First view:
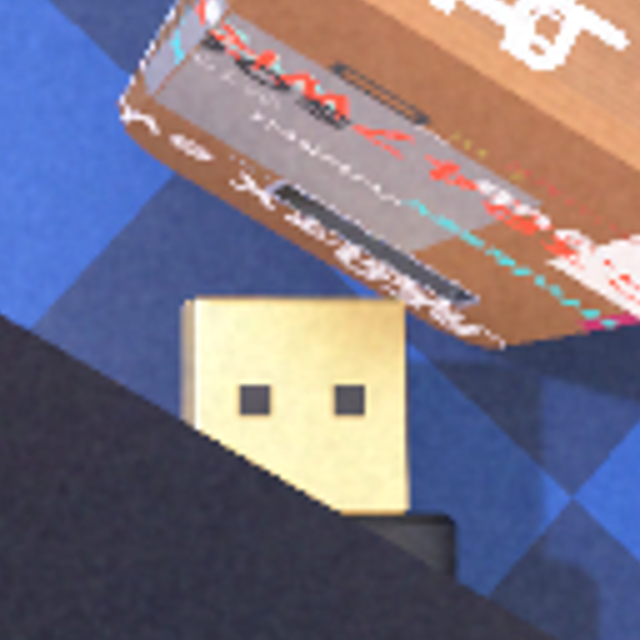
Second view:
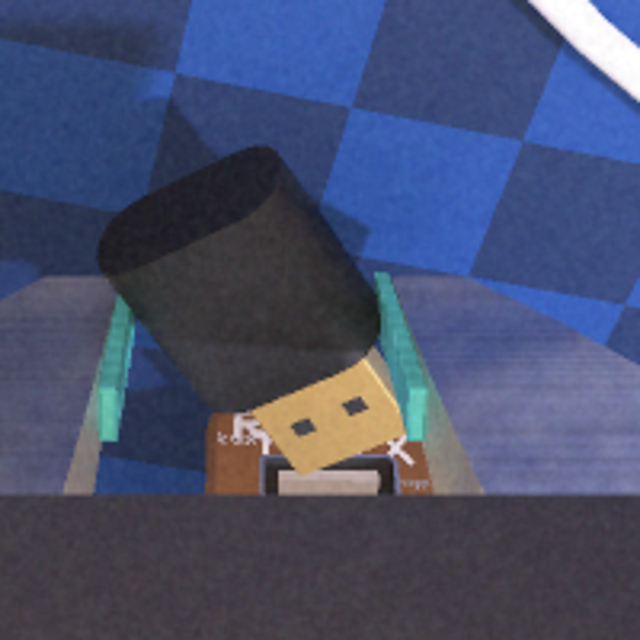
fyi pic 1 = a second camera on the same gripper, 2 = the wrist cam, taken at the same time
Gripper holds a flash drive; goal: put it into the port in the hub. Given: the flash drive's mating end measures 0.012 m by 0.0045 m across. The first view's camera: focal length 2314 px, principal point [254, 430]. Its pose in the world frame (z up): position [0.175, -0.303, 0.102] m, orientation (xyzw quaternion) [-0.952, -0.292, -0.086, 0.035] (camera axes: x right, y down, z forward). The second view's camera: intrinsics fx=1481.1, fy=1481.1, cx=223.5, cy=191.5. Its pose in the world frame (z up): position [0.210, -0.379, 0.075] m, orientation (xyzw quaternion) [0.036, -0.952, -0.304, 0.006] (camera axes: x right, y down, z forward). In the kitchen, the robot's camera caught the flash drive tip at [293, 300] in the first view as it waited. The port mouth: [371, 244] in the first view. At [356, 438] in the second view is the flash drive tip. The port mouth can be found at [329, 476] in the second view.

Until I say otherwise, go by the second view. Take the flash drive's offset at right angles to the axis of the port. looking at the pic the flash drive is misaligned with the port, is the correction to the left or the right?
to the left

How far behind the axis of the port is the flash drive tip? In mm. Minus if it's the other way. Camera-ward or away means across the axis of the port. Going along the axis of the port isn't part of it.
0.3

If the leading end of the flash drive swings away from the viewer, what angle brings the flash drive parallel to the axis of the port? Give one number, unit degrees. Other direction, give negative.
-4

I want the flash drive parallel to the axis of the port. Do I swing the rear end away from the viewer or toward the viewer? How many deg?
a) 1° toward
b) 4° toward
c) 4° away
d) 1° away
c
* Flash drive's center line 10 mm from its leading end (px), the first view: [294, 478]
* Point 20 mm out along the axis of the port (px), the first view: [197, 553]
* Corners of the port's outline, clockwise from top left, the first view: [270, 193], [287, 182], [476, 297], [452, 303]
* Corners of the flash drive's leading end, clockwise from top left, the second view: [298, 444], [411, 397], [416, 432], [300, 478]
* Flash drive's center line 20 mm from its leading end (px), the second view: [250, 295]
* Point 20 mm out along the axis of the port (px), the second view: [338, 315]
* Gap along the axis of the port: 5.0 mm
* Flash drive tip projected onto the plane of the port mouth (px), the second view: [353, 476]
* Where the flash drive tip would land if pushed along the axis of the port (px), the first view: [336, 223]
